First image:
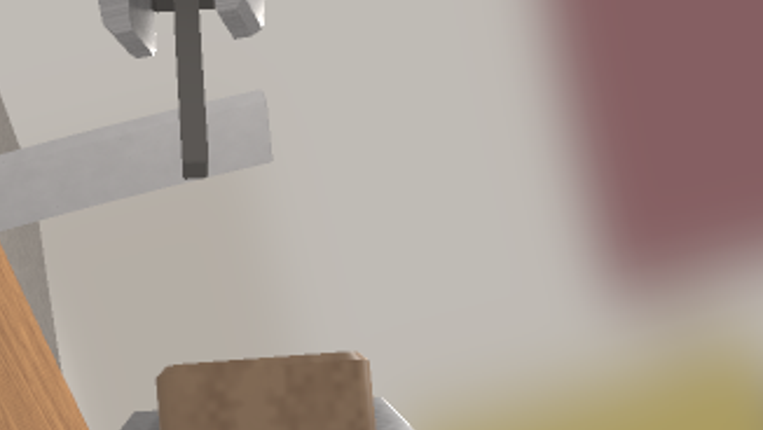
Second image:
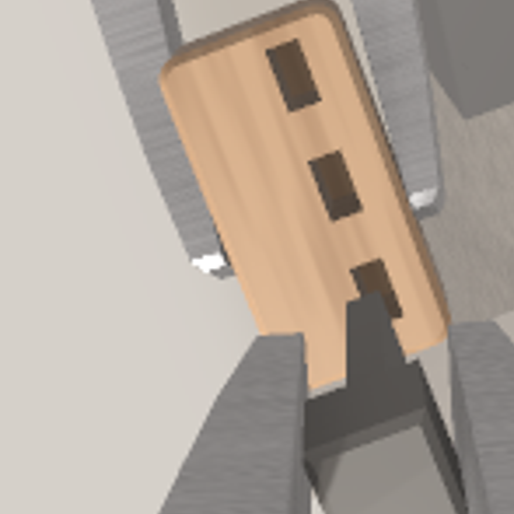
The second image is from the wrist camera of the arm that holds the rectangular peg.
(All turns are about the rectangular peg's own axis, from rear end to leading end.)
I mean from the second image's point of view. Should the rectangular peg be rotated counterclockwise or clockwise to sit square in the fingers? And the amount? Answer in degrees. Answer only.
clockwise, 17 degrees
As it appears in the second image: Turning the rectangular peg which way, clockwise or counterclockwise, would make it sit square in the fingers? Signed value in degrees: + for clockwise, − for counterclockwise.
17
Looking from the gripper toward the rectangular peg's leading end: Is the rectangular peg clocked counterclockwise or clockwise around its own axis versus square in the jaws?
counterclockwise
